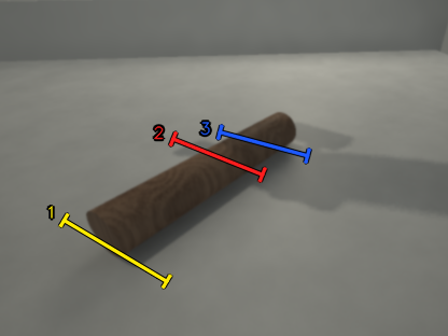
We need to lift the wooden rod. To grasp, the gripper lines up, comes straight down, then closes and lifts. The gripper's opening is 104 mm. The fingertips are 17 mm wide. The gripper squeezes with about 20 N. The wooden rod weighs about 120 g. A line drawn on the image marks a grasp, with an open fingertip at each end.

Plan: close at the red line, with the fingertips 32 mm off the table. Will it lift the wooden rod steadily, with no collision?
No
